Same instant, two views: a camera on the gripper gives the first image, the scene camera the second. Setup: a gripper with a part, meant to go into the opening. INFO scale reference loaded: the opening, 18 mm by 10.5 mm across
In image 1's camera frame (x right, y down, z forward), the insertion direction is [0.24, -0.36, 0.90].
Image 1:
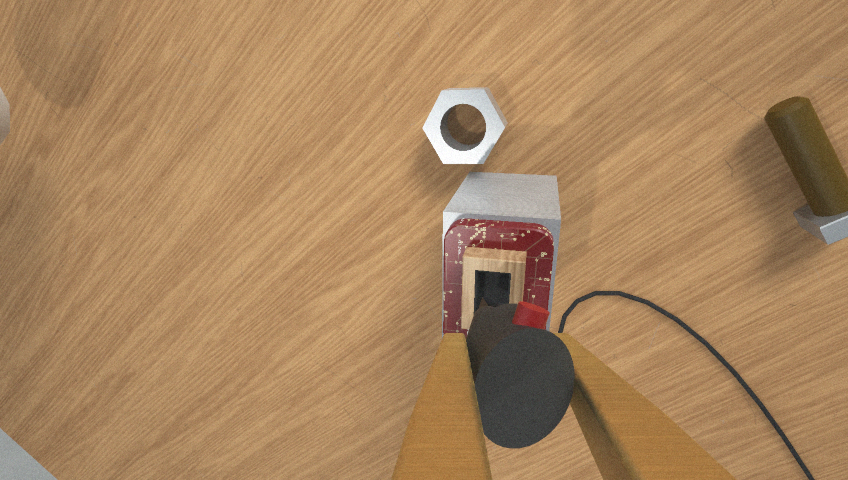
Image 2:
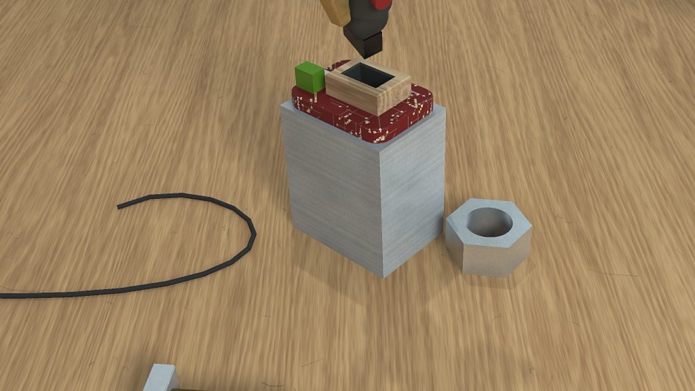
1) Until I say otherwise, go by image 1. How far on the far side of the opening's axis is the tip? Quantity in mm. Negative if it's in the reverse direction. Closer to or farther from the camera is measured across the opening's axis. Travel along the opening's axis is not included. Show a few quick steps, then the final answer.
Image 1: tip at (486, 322), opening at (491, 297)
Image 2: tip at (362, 43), opening at (367, 74)
Let g be the gap along the axis, d the offset away from image 1's camera, and s the offset to the right in image 1
s ≈ 0.2 mm
In image 1 it looks 8.3 mm out along the axis: 0.48 g + 0.88 d = 8.3
In image 2 it looks 12.5 mm out along the axis: 0.87 g + 0.38 d - 0.3 s = 12.5
Solving: g = 13.5 mm, d = 2.0 mm
So: +2.0
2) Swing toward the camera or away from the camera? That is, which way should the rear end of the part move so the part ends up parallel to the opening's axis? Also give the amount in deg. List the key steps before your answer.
Tip at (486, 322)
30 mm back along its center line: (506, 358)
If it were straight, that would be at (473, 383)
The difference has a component of 27.5 px toward the camera
At about 3.2 px/mm, that's 27.5 / 3.2 = 8.6 mm
Its rear end leans asin(8.6 / 30) = 17° that way, so its tip points away from the camera
So: away, 17°
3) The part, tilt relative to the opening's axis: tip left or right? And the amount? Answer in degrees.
left, 13°
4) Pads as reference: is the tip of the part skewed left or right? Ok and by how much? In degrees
left, 2°
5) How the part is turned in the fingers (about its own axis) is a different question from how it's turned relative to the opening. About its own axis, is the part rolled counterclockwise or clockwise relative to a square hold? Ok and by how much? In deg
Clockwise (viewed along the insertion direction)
clockwise, 17°
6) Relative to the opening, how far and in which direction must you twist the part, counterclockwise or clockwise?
Twist it 16° counterclockwise.
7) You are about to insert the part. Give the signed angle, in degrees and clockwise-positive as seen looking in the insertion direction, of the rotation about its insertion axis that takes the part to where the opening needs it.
-16°
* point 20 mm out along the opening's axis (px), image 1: (484, 328)
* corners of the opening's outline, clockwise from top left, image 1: (477, 272), (508, 275), (505, 321), (475, 318)
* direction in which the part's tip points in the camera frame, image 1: [-0.03, -0.12, 0.99]
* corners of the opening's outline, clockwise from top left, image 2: (342, 73), (360, 63), (393, 76), (375, 87)
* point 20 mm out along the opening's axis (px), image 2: (366, 29)
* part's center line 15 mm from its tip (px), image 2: (361, 16)
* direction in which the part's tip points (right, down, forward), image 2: [0.04, 0.53, 0.85]
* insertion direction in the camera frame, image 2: [0.05, 0.80, 0.60]
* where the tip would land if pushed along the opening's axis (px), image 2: (364, 73)
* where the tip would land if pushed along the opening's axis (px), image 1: (491, 302)
